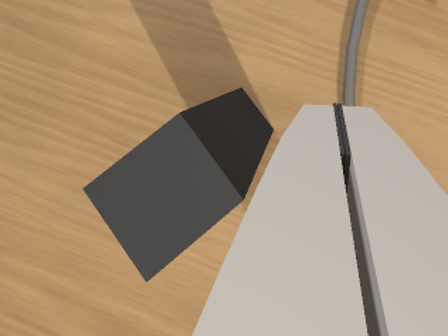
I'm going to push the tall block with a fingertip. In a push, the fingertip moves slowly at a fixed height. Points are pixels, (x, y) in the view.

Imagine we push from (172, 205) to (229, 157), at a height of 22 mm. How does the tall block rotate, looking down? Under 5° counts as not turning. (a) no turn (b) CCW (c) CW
b
